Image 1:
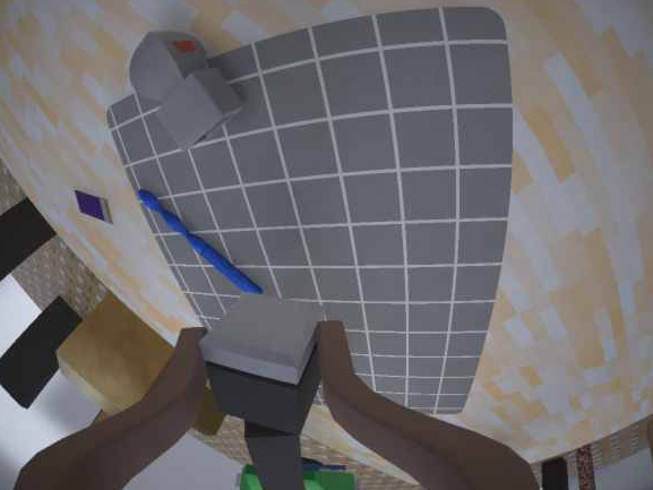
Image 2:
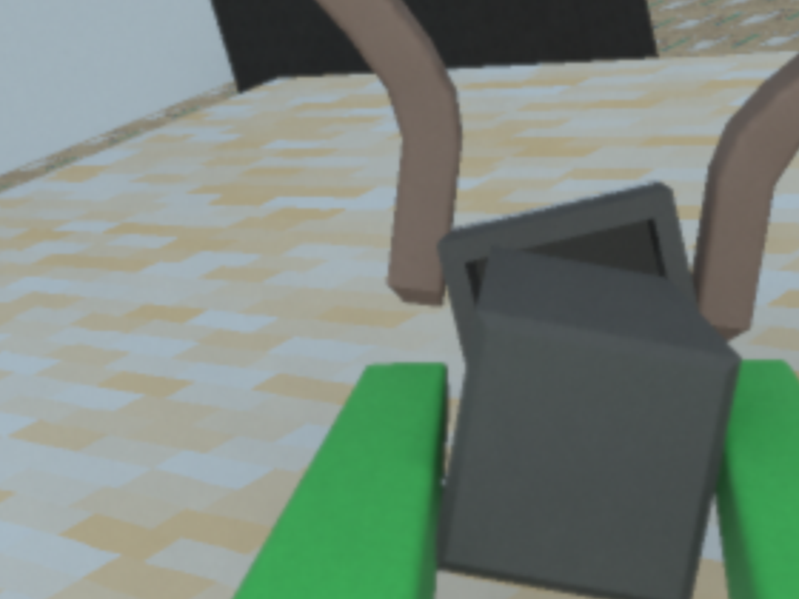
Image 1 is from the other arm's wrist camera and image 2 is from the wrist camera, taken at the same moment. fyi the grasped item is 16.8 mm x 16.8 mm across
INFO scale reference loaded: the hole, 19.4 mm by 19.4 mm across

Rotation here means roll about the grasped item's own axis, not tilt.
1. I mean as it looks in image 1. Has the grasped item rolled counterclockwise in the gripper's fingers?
yes
